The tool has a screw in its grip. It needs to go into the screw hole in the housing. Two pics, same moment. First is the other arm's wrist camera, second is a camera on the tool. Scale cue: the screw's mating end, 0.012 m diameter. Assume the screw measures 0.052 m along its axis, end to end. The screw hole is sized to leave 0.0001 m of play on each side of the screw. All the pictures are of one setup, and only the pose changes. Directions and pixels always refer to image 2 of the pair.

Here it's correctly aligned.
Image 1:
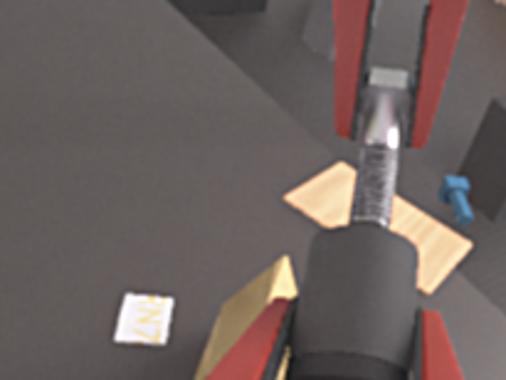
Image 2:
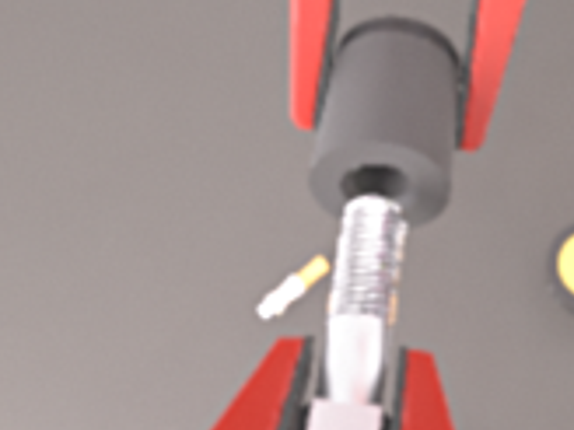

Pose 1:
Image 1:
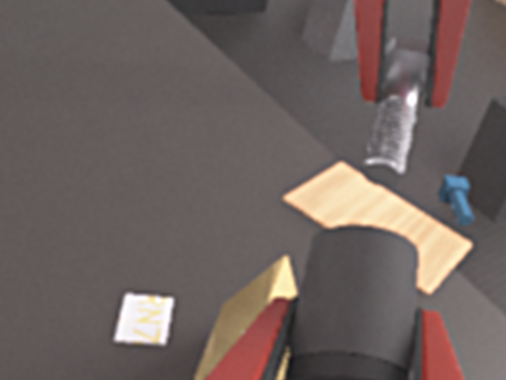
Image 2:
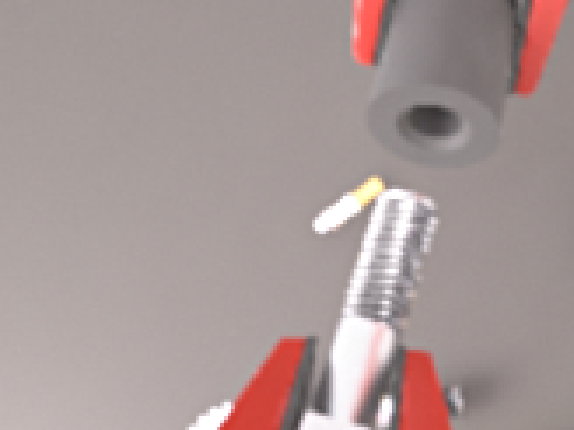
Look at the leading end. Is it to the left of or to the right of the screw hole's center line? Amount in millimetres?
Left, 2 mm
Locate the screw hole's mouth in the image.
(433, 128)
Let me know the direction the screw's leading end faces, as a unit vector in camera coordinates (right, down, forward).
[0.24, -0.80, 0.55]
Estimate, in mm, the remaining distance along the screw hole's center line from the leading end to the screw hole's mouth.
22 mm

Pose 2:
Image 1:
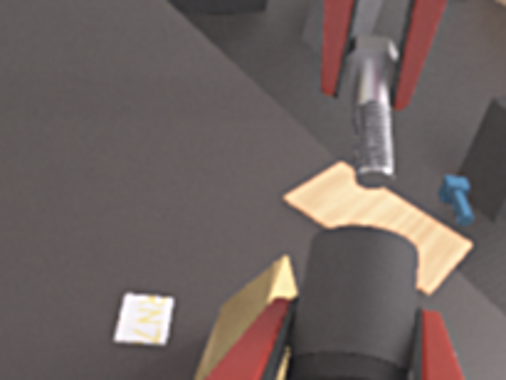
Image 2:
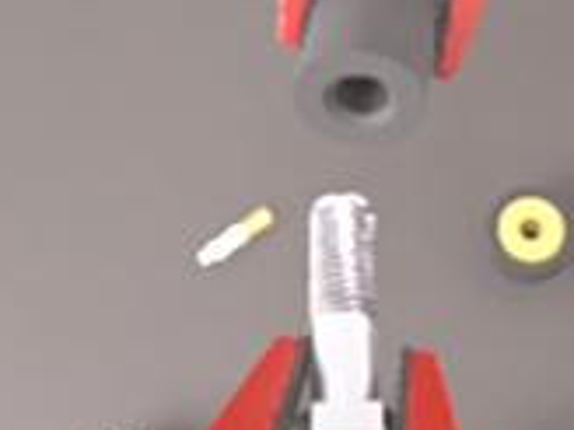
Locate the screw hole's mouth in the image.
(360, 101)
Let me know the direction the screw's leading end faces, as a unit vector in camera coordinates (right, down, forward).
[-0.09, -0.73, 0.68]
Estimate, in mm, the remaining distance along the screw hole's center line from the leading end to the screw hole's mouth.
26 mm
